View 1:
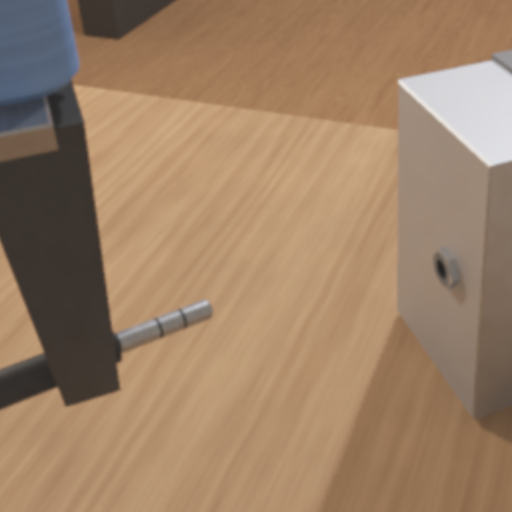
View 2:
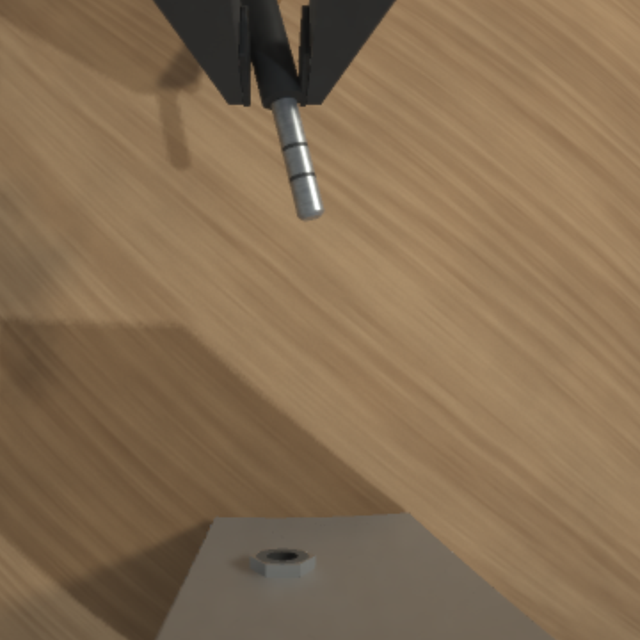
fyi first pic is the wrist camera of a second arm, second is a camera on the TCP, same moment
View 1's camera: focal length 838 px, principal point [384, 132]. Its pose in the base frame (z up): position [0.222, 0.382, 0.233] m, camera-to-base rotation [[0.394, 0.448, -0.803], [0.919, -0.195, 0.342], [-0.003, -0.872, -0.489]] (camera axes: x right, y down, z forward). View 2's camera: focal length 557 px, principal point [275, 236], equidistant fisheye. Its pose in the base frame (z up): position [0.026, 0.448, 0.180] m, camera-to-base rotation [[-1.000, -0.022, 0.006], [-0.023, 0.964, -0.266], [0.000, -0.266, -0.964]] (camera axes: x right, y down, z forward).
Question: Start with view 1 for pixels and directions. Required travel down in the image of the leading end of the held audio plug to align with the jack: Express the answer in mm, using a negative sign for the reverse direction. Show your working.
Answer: Leading end at [209, 308], jack at [441, 269]
Gap along the axis ≈ 77.2 mm
Pushed straight in, it lands at [432, 244]
Its miss has a component of 26.2 px up in the image
Scale that way ≈ 2.98 px/mm
Offset = 26.2 / 2.98 = 8.8 mm
So: 8.8
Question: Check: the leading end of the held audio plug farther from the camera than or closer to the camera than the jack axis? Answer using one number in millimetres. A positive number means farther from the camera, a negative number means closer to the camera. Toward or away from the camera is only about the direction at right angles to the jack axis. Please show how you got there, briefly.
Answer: View 1: leading end at [209, 308], jack at [441, 269]
View 2: leading end at [312, 218], jack at [282, 556]
Let g be the gap along the axis, d the offset away from view 1's camera, and s the offset downward in view 1
s ≈ -8.8 mm
In view 1 it looks 71.7 mm out along the axis: 0.92 g + 0.38 d + 0.01 s = 71.7
In view 2 it looks 6.8 mm across the axis (right is positive): 0.74 d - 0.67 s = 6.8
Solving: g = 77.5 mm, d = 1.2 mm
So: 1.2
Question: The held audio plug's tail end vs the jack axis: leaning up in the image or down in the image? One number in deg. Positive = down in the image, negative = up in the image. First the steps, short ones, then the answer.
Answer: Leading end at [209, 308]
50 mm back along its center line: [44, 372]
If it were straight, that would be at [38, 357]
The difference has a component of 16.9 px down in the image
At about 3.61 px/mm, that's 16.9 / 3.61 = 4.7 mm
Its tail end leans asin(4.7 / 50) = 5° that way, so its leading end points up in the image
So: 5
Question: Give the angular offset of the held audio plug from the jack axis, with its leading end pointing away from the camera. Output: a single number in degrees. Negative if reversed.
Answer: 12
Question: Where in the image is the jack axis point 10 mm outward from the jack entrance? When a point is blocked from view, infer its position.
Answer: [414, 277]
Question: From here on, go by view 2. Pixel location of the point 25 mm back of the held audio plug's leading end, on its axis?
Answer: [287, 118]
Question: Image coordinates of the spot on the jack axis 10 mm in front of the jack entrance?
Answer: [282, 515]
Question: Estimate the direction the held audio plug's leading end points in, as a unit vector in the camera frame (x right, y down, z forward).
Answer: [0.22, 0.96, -0.19]
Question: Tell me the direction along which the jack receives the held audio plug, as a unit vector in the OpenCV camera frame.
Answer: [0.00, 0.96, -0.27]
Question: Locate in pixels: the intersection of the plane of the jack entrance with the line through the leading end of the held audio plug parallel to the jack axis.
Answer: [314, 563]
